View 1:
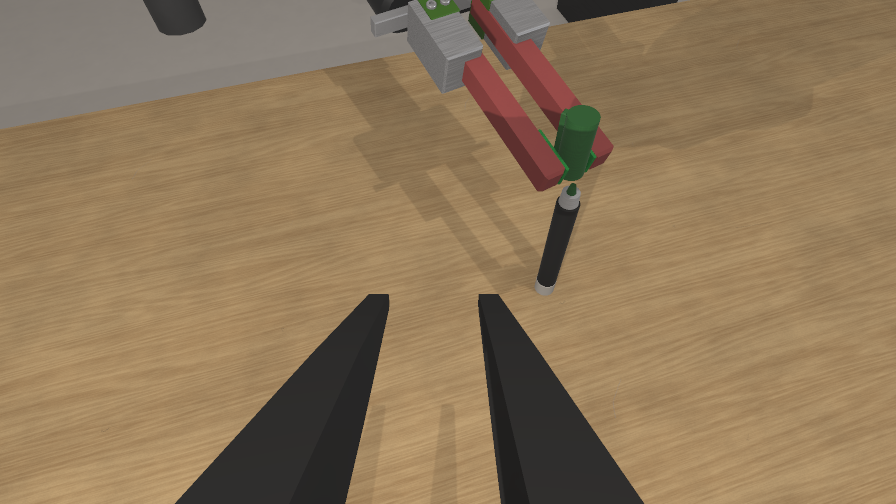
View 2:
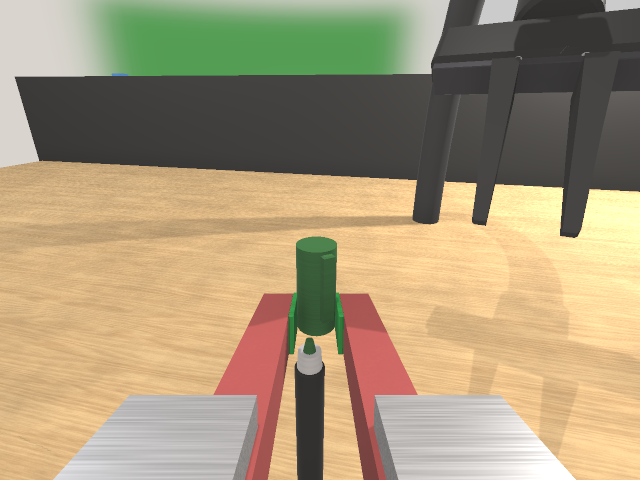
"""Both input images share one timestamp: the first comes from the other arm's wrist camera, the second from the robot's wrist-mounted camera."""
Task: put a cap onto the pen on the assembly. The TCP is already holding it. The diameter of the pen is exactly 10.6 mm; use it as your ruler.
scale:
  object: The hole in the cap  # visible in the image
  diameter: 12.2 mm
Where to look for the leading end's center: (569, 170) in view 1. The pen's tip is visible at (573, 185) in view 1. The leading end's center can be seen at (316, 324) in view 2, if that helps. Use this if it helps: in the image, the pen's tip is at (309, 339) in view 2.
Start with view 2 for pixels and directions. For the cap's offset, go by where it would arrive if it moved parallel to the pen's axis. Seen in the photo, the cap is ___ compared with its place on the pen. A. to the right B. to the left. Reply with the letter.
A
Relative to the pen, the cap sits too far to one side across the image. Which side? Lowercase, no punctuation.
right
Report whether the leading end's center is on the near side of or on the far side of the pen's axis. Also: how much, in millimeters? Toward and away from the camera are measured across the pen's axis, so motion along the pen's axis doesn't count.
Near side, 2.9 mm
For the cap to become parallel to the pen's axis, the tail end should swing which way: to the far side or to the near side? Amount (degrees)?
0°
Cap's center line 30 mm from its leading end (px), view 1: (582, 122)
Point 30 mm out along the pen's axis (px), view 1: (586, 140)
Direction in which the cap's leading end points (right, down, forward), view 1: [0.02, 0.57, 0.82]
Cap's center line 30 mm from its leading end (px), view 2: (316, 253)
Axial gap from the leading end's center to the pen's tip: 9.2 mm
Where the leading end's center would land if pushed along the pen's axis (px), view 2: (316, 344)
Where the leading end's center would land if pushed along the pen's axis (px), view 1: (565, 183)
